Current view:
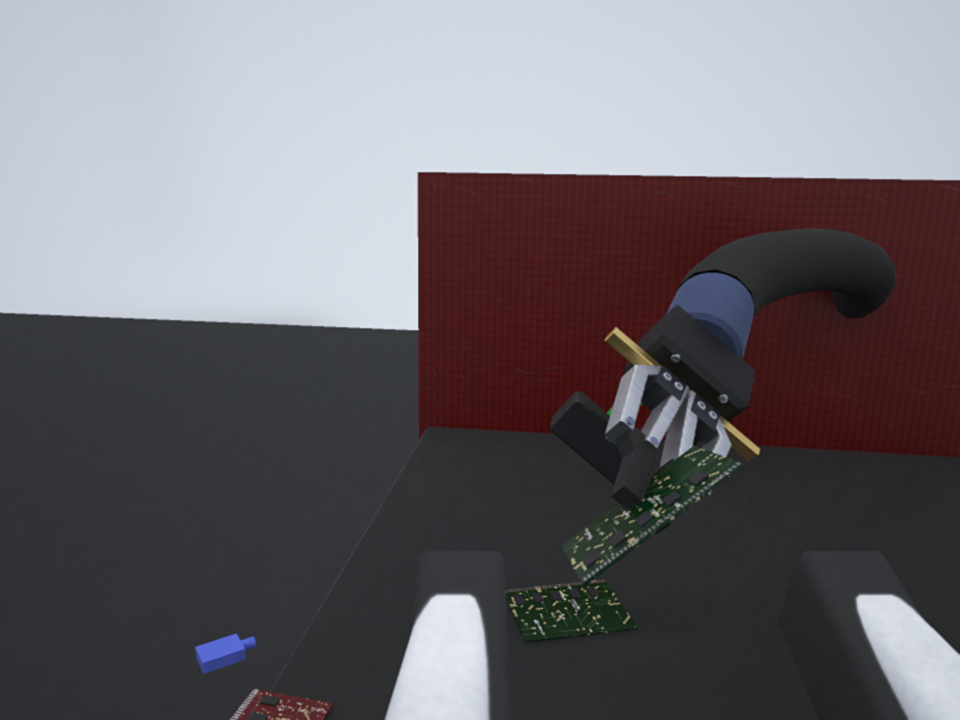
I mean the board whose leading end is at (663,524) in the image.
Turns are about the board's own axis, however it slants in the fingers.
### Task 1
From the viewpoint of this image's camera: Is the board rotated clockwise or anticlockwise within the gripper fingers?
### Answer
clockwise

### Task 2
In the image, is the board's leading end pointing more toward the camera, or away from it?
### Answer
toward
